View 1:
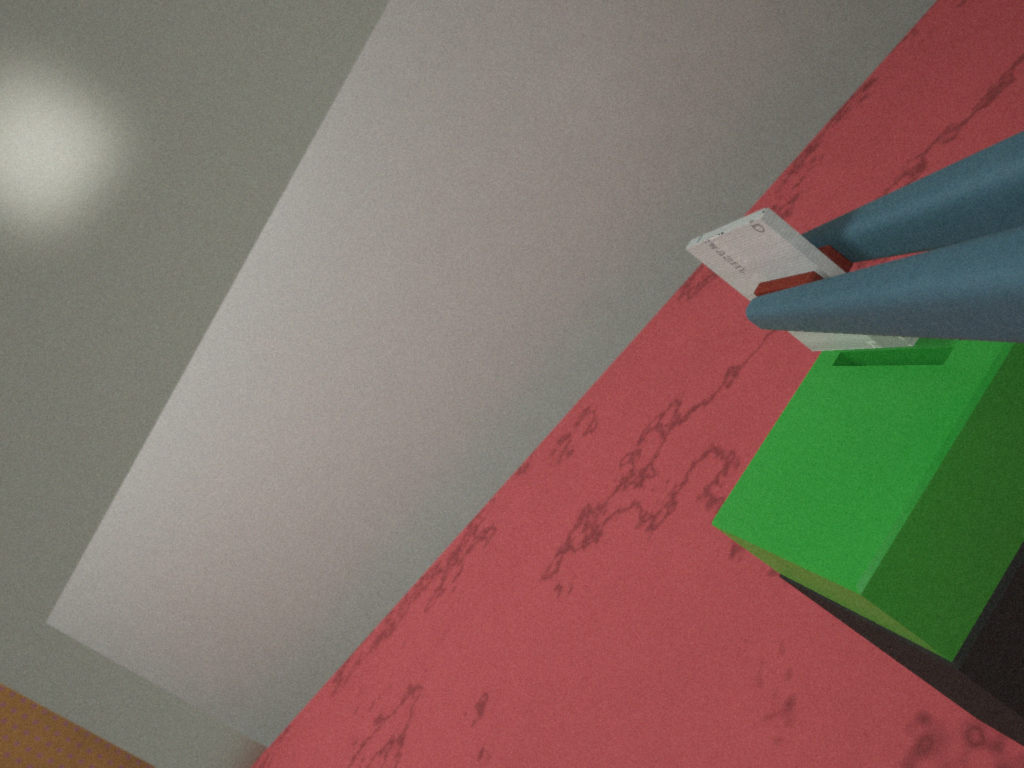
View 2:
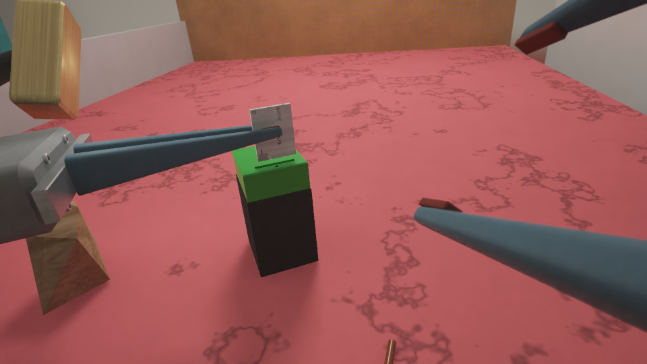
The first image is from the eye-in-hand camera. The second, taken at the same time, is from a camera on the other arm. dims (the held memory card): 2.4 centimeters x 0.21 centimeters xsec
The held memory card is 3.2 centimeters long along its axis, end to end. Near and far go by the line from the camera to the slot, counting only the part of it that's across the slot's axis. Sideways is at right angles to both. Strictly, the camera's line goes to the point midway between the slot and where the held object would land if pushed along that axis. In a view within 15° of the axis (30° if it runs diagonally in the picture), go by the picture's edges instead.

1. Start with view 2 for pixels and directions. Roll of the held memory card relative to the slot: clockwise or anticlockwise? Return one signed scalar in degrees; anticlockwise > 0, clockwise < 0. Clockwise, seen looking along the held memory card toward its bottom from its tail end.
0
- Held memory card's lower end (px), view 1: (861, 344)
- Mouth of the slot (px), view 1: (886, 357)
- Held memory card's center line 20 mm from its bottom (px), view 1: (775, 274)
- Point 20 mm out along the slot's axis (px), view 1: (799, 286)
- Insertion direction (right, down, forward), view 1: [0.80, 0.58, 0.16]
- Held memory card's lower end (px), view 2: (277, 157)
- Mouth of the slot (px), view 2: (274, 163)
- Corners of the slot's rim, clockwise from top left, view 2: (254, 167), (293, 158), (295, 160), (255, 169)
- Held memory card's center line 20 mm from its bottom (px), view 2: (272, 126)
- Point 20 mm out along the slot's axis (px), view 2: (270, 133)
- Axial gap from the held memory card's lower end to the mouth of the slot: 4 mm
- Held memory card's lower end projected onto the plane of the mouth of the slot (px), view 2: (277, 163)
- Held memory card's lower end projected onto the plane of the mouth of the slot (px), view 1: (877, 357)
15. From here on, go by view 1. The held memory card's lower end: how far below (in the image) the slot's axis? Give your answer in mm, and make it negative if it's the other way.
+1
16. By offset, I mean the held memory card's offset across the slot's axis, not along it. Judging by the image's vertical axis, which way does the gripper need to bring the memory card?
Up
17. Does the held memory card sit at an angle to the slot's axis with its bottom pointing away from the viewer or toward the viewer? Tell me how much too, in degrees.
0°
